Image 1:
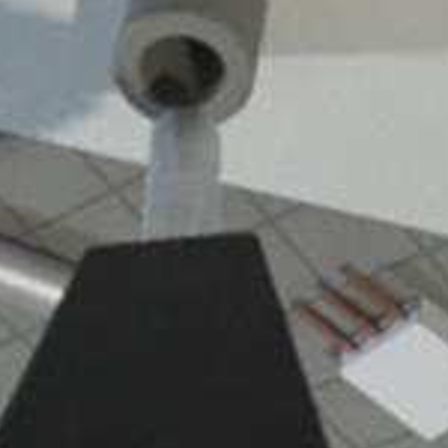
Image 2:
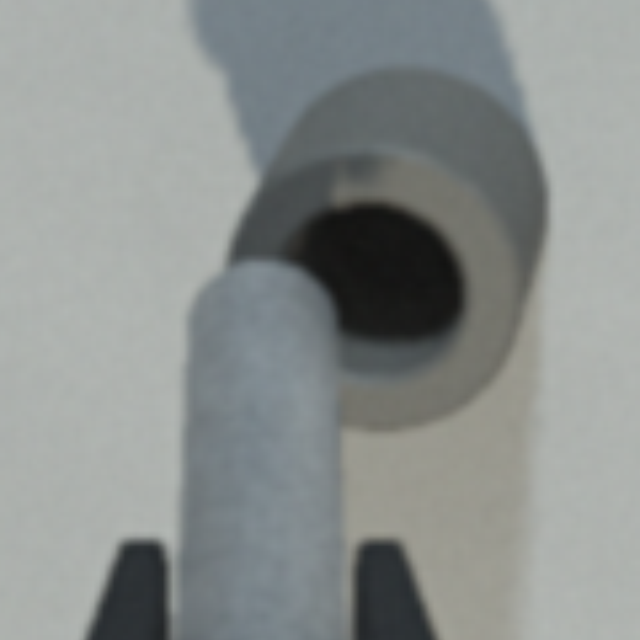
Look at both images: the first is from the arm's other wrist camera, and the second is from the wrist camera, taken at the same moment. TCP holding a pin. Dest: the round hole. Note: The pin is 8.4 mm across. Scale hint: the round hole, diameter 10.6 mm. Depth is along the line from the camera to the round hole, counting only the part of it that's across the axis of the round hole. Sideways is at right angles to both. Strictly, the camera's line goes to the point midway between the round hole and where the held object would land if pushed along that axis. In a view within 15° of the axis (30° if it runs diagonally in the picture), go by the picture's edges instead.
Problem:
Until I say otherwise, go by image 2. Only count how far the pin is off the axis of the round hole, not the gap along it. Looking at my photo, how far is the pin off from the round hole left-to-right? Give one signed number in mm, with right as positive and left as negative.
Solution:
-5.0 mm
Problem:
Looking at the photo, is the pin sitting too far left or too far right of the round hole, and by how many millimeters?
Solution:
Too far left, 5.0 mm
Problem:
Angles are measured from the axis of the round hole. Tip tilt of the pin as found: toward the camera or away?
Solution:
As found, the tip is tilted 3° toward the camera.
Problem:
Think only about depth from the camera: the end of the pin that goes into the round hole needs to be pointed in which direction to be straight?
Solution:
Away from the camera
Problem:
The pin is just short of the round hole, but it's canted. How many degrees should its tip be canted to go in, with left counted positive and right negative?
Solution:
-13°
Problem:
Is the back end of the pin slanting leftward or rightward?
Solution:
It slants rightward.
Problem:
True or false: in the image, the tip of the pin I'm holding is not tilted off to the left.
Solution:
False
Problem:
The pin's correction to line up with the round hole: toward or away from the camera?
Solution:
Toward
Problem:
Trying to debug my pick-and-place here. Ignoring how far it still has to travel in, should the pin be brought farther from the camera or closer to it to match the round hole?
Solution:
Closer
